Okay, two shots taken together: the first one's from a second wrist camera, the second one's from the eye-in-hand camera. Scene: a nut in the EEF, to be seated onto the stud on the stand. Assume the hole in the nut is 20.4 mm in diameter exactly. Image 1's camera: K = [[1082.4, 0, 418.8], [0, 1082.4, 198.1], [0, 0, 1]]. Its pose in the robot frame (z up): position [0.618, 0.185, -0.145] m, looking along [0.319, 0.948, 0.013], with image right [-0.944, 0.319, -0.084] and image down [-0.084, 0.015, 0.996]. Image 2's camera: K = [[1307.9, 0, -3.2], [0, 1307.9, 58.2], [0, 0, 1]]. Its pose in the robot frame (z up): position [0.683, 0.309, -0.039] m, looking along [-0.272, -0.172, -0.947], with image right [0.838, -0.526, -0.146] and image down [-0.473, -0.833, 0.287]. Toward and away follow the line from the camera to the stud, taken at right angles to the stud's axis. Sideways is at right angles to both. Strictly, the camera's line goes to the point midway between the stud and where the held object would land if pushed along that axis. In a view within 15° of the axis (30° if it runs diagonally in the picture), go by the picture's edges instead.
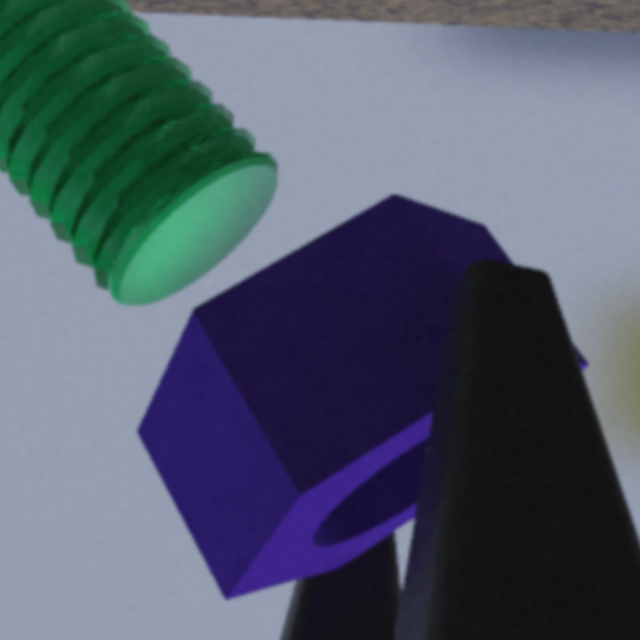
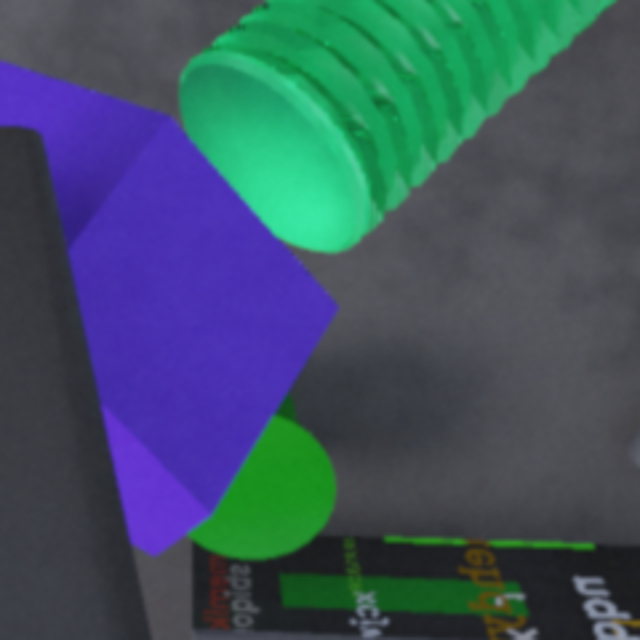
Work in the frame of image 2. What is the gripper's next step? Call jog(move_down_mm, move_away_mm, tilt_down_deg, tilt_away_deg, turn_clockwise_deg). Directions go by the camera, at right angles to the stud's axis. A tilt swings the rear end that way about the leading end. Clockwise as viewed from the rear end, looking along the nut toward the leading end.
jog(3.6, -0.1, -12, 1, 0)

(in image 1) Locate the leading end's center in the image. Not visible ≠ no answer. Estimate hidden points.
(316, 321)

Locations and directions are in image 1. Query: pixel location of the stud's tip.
(202, 236)

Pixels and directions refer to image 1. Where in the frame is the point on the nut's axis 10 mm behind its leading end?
(373, 410)

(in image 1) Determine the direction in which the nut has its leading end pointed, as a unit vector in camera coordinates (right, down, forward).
[-0.54, -0.74, 0.40]

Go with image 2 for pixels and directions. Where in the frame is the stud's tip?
(263, 158)

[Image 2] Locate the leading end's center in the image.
(121, 218)

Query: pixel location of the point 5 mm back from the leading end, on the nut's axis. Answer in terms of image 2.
(85, 267)

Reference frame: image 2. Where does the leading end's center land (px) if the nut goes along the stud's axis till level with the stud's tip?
(232, 125)

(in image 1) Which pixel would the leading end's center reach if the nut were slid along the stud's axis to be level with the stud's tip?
(228, 225)

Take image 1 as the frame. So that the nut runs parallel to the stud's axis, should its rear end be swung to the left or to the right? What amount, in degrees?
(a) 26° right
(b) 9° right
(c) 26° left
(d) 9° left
b

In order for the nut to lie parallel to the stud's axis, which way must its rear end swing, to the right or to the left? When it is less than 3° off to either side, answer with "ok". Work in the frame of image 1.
Right
